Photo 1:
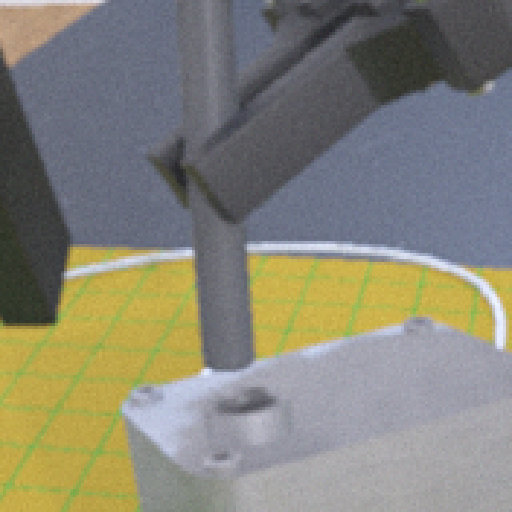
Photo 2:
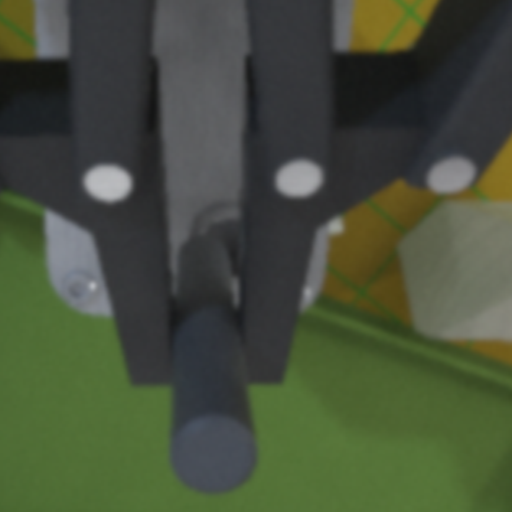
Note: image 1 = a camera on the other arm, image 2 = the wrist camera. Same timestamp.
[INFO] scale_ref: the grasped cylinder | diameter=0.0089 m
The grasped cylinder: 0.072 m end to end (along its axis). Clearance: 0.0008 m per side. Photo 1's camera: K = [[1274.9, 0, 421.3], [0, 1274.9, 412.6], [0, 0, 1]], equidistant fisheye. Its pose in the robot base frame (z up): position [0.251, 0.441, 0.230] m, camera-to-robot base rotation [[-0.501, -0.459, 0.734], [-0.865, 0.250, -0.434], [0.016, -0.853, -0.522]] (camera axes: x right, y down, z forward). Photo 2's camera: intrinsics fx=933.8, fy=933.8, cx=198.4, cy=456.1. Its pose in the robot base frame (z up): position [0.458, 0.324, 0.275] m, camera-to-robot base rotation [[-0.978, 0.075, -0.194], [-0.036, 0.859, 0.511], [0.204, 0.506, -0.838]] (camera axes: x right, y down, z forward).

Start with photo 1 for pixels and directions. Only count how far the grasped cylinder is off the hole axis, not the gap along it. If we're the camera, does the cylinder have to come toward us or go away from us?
toward us
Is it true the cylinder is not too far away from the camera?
No
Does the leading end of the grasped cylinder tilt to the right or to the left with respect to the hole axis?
left
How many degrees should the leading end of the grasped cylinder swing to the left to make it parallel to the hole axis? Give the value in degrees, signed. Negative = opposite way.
-3.3
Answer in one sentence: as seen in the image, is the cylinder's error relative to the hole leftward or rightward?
Its error is leftward.
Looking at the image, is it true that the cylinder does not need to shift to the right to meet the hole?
No
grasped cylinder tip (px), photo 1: [229, 366]
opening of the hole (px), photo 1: [245, 400]
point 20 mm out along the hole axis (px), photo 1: [229, 282]
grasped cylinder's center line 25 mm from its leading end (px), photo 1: [217, 217]
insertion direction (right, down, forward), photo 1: [0.09, 0.93, 0.36]
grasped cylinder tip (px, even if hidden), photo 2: [202, 260]
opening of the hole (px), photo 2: [229, 250]
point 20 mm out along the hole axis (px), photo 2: [233, 291]
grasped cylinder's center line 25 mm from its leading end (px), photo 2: [205, 307]
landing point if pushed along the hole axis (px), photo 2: [202, 251]
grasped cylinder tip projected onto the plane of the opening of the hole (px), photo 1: [233, 392]
